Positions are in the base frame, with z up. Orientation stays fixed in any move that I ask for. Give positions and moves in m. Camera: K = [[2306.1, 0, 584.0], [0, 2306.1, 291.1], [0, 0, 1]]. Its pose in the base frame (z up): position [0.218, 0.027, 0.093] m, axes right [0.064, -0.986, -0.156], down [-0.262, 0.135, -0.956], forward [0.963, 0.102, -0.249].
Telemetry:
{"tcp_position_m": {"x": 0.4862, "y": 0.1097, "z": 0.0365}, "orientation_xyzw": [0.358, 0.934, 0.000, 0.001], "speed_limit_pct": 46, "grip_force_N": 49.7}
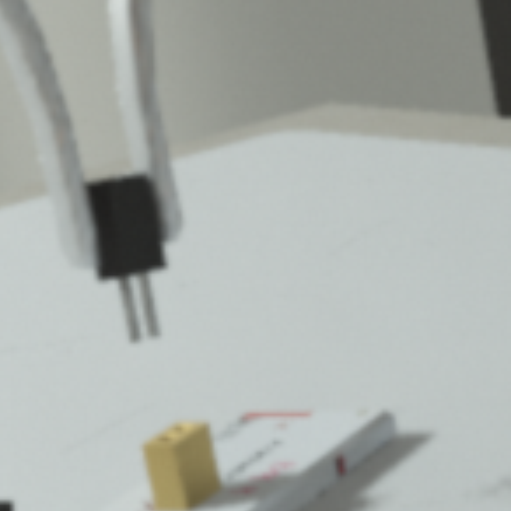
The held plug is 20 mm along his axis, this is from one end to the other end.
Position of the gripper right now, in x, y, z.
{"x": 0.4862, "y": 0.1097, "z": 0.0365}
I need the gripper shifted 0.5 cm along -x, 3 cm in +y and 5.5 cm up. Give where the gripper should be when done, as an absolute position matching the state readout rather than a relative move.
{"x": 0.4812, "y": 0.1397, "z": 0.0915}
